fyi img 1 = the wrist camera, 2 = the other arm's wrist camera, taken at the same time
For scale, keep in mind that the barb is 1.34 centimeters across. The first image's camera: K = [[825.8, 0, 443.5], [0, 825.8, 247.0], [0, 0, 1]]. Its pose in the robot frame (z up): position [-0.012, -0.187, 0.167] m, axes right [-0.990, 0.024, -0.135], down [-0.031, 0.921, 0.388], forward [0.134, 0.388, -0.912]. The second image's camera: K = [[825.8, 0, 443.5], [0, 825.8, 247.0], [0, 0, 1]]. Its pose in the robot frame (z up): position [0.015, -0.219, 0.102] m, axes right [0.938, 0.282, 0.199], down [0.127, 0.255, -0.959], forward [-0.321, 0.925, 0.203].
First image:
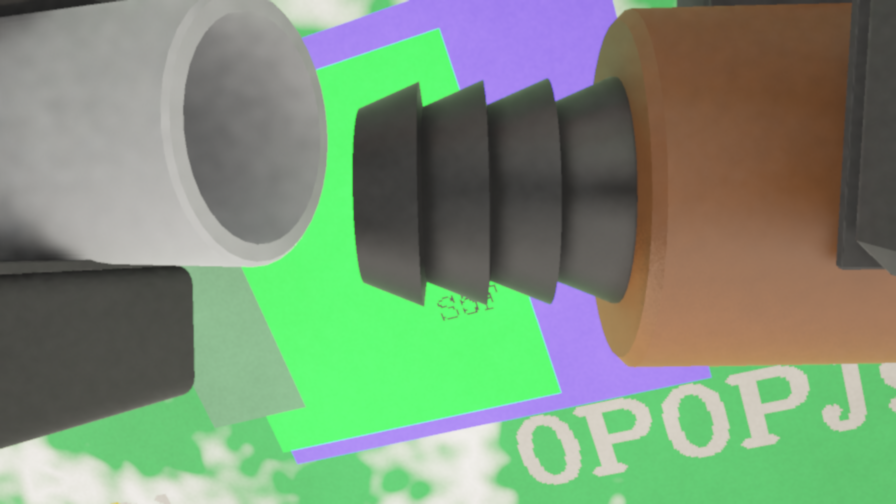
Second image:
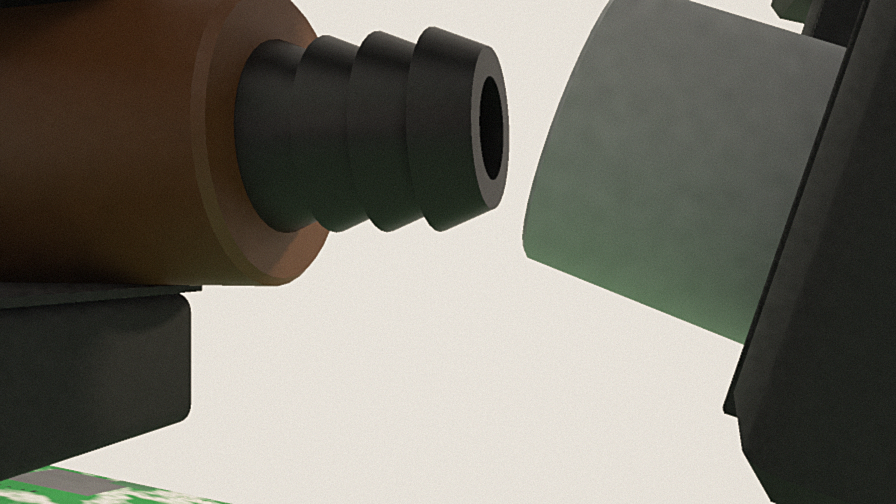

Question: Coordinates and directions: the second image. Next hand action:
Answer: Tilt the gripped tubing's tail end 22° up in the image, pivoting on its leading end. Shift the gripped tubing 4.1 mm away from the camera. Then slide it straight on.
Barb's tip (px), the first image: (362, 196)
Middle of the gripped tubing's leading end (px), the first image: (260, 129)
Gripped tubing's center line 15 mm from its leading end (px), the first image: (71, 139)
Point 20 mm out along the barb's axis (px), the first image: (30, 203)
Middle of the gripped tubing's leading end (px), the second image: (577, 124)
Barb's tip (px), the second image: (492, 128)
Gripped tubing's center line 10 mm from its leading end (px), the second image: (748, 185)
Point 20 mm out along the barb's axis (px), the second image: (829, 113)
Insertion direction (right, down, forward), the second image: [-0.96, 0.00, 0.29]
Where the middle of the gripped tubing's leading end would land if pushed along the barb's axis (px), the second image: (476, 129)
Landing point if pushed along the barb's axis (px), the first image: (361, 127)
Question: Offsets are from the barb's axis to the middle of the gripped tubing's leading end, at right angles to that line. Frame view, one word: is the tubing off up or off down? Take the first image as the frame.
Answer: up
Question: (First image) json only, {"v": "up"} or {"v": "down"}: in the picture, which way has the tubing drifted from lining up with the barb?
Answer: {"v": "up"}
